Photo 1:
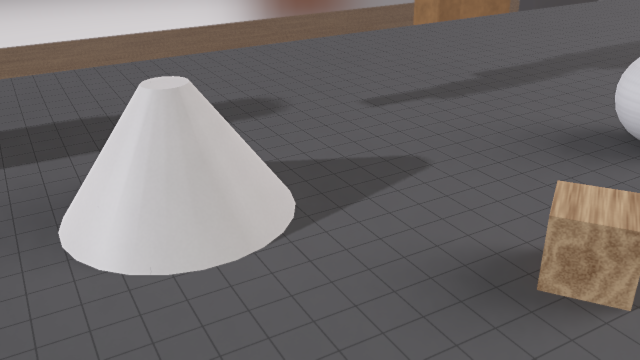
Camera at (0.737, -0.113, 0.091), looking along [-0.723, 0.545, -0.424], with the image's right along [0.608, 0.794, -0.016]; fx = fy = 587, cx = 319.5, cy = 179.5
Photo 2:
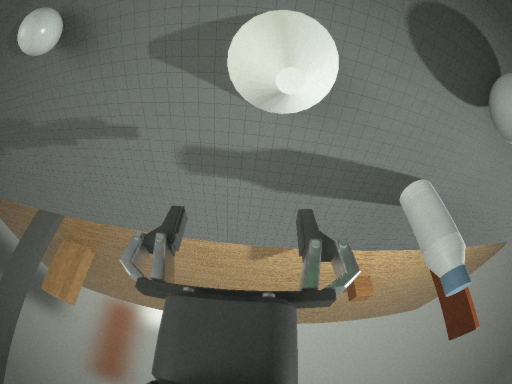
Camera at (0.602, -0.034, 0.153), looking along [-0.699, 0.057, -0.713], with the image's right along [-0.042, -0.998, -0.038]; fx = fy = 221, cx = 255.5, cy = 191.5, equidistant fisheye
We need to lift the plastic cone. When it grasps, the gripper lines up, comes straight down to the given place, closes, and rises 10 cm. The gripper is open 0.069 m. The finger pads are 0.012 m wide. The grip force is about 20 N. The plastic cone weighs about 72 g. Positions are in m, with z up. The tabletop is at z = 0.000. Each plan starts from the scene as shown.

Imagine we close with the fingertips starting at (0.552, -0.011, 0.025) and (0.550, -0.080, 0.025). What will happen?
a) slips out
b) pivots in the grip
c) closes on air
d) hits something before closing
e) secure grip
a

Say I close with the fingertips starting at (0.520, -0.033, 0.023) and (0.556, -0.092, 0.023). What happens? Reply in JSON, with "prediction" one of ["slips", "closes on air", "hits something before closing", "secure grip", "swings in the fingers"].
{"prediction": "closes on air"}
